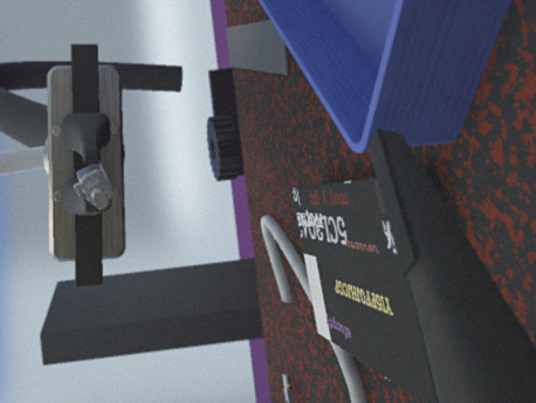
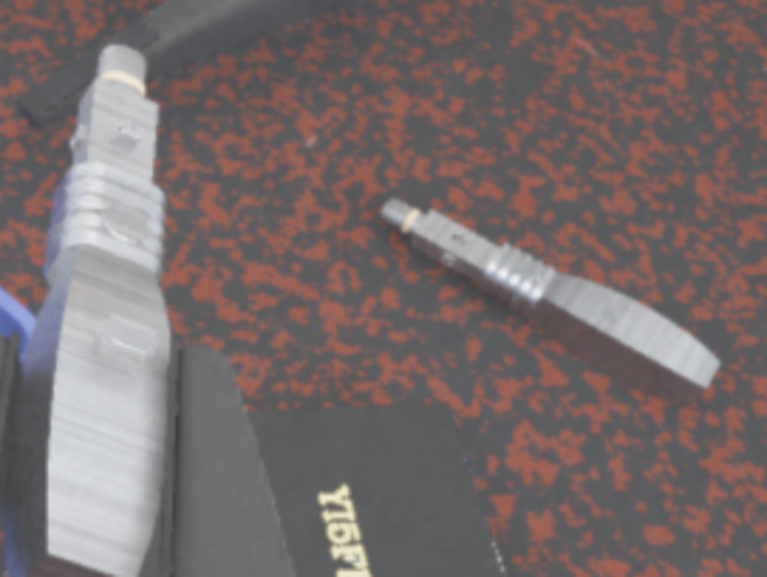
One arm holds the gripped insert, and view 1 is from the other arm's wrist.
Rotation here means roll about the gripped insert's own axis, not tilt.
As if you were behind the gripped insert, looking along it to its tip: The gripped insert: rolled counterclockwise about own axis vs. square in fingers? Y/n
No

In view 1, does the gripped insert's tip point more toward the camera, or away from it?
Toward

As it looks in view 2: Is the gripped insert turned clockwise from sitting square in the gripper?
Yes
